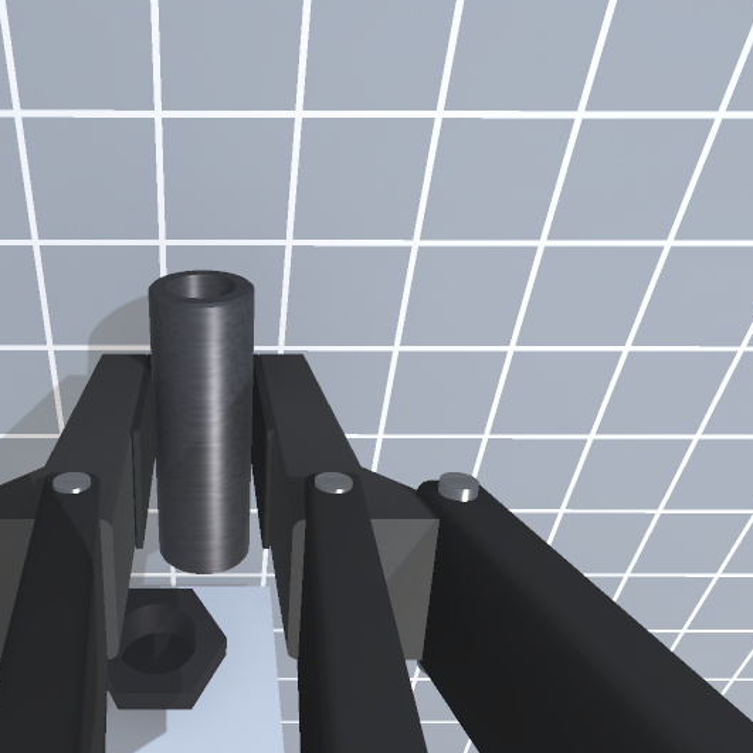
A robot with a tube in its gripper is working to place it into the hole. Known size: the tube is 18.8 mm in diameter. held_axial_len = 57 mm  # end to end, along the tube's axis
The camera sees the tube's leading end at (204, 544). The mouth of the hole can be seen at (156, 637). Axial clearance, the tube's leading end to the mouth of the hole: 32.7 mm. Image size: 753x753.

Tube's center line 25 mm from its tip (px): (203, 441)
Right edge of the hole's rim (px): (197, 636)
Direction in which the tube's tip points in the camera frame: [0.01, 0.89, 0.45]
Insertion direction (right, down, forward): [0.00, 0.80, 0.60]
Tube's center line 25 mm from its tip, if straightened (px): (204, 454)
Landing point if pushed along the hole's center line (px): (204, 639)
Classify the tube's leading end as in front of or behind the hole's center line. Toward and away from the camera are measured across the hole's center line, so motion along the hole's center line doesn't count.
In front
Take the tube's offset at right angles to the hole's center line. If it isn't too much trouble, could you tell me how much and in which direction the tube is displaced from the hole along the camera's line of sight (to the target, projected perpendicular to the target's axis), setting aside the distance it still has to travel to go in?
1 mm toward the camera
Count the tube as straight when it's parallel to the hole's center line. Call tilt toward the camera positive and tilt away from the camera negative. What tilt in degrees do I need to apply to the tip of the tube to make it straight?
-10°
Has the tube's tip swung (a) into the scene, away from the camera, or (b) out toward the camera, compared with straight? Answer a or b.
b
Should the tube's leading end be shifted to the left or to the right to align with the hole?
Left
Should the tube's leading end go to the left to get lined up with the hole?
Yes
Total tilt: 10°
